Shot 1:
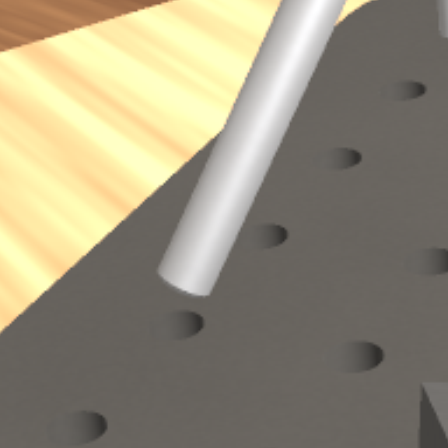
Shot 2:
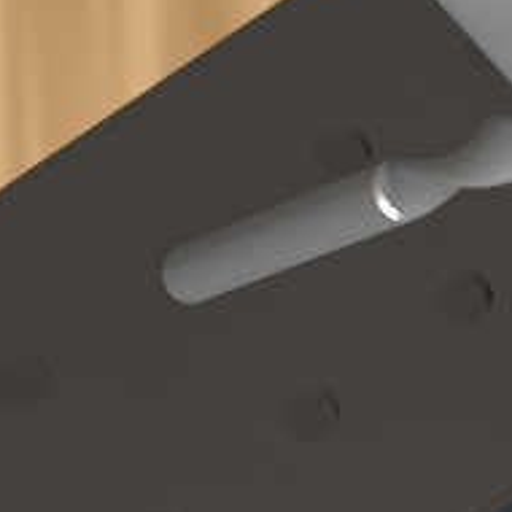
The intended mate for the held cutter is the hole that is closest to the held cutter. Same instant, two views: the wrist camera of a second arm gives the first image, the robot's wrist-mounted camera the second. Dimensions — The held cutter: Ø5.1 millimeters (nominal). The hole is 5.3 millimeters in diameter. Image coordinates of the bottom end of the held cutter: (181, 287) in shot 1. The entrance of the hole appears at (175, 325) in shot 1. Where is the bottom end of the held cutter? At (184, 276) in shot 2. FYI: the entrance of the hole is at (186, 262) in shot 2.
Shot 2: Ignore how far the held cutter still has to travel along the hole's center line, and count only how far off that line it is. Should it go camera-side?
No.
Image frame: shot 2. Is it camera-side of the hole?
Yes.
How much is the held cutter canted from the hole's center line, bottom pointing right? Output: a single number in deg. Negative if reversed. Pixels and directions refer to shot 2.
-33
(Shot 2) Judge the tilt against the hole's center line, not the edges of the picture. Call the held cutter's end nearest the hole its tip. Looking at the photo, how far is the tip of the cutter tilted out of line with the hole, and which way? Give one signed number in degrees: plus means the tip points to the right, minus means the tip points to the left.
-33°
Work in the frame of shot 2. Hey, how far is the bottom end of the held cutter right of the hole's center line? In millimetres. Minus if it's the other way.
-0.2
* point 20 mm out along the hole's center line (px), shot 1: (149, 124)
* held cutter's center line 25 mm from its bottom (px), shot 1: (300, 28)
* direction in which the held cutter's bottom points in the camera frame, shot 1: [-0.40, 0.88, 0.25]
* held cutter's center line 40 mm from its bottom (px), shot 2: (477, 159)
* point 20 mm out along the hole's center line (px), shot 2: (184, 189)
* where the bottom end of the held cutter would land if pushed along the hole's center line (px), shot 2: (185, 294)
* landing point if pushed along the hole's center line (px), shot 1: (188, 339)
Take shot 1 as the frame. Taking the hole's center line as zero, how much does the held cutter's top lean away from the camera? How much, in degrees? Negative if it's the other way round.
11
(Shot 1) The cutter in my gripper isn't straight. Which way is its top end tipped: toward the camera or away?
Away from the camera.
